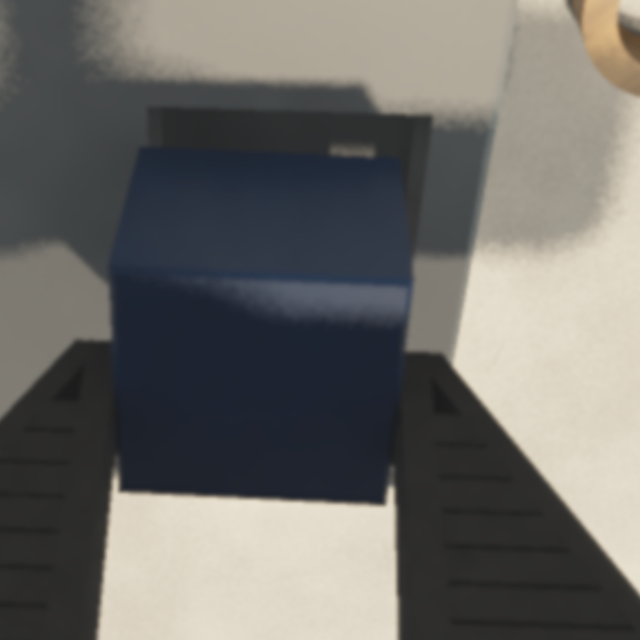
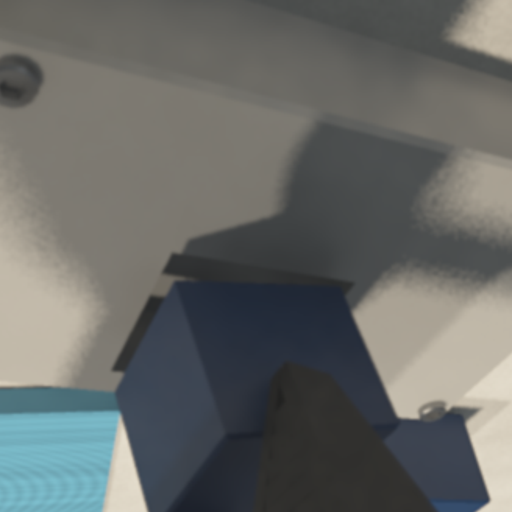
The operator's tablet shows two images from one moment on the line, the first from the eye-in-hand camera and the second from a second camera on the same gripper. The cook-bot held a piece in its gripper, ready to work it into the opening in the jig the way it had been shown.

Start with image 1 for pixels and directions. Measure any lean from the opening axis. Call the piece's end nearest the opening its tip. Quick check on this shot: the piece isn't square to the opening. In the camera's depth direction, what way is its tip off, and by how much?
Away from the camera, 8°

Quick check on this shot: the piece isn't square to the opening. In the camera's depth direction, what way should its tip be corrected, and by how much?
Toward the camera, 8°

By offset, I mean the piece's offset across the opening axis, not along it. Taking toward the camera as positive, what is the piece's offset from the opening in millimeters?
-3 mm

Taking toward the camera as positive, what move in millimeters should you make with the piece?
3 mm

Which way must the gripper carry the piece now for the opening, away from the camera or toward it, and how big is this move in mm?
Toward the camera, 3 mm.

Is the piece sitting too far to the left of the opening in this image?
Yes
